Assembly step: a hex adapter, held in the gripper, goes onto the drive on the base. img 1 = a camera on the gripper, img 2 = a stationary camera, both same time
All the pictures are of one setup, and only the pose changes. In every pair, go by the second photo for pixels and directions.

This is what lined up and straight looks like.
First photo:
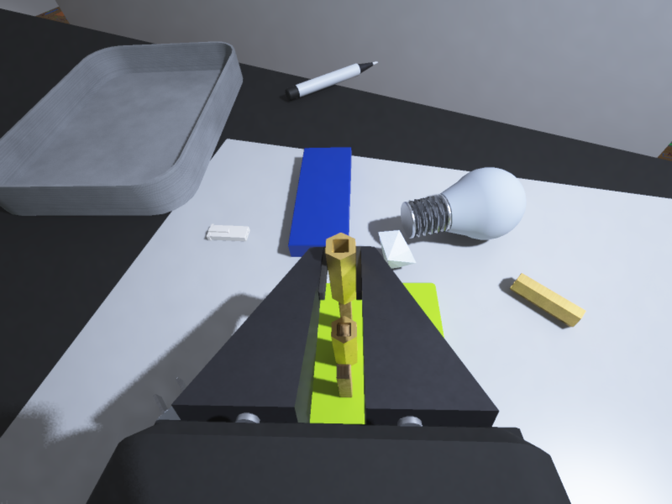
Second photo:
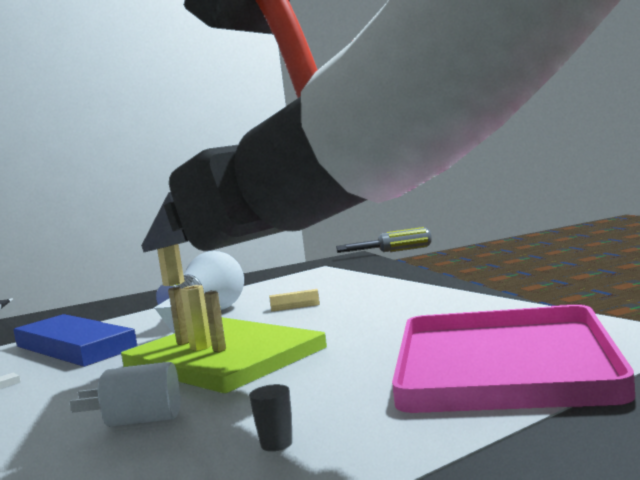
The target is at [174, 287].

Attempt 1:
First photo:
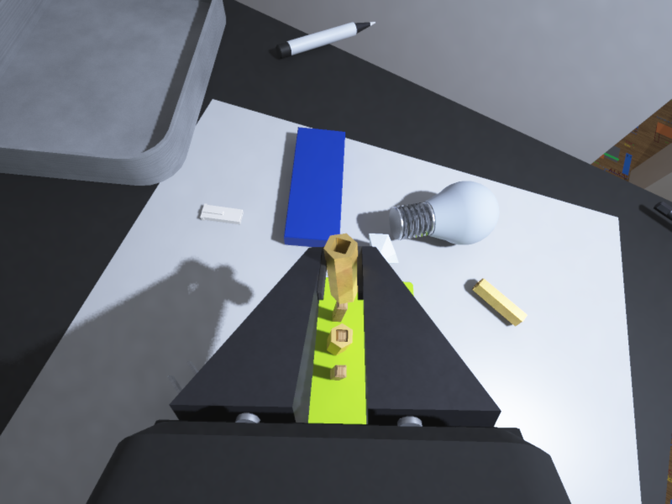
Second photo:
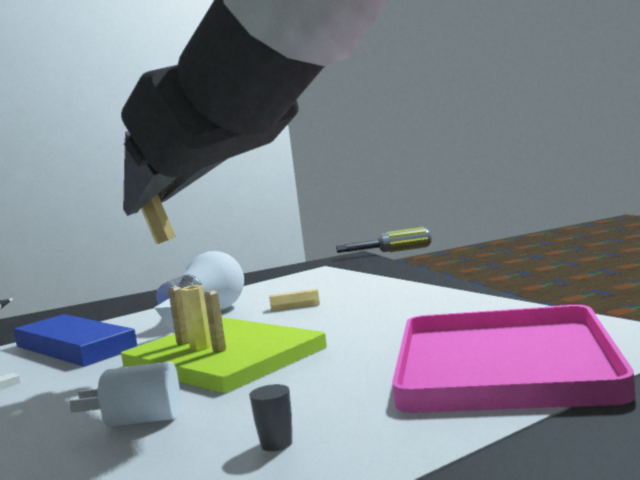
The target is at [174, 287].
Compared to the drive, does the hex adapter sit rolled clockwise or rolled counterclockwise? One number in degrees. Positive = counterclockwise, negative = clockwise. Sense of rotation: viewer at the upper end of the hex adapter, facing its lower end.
-19.9
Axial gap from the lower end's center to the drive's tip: 30.7 mm

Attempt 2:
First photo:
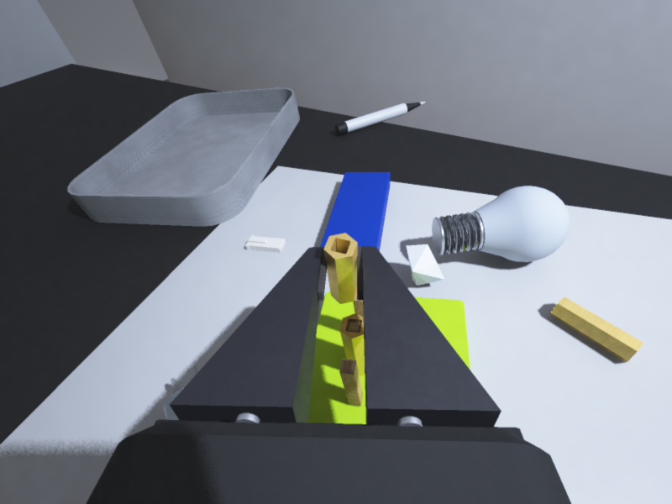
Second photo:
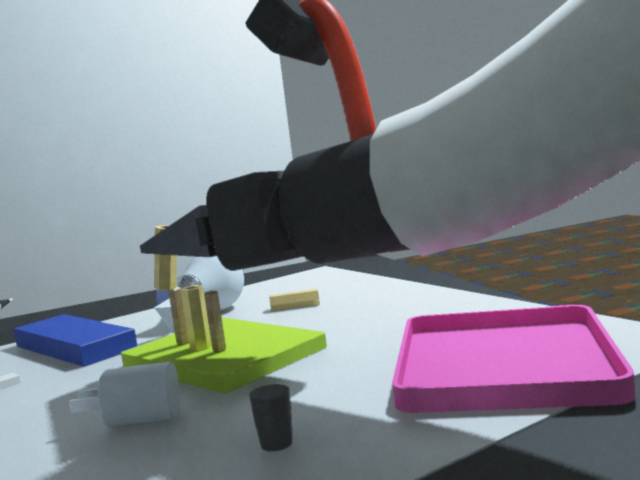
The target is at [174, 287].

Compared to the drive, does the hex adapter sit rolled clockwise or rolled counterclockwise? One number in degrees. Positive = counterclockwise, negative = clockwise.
-8.6
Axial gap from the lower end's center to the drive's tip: 1.6 mm

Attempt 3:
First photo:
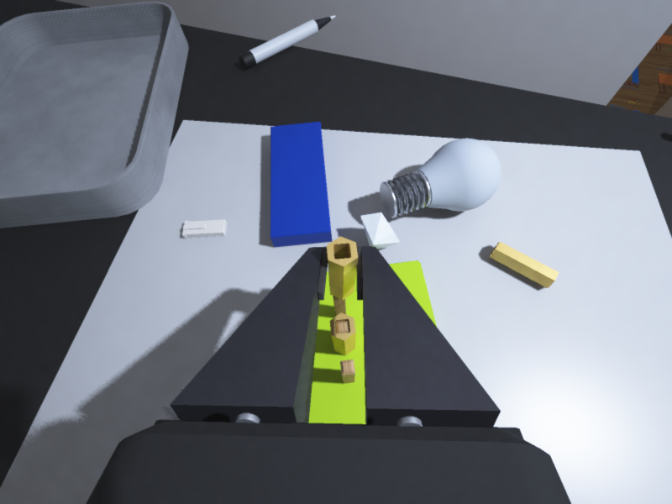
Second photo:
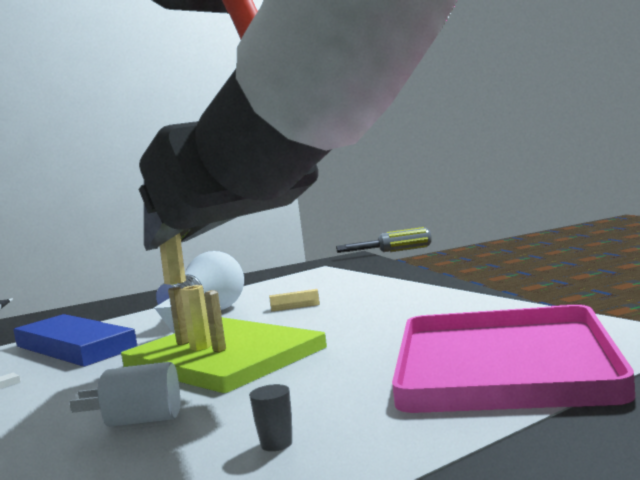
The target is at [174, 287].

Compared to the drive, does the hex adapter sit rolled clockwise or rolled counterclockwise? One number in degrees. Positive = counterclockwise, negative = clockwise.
-1.0
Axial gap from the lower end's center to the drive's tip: 2.7 mm
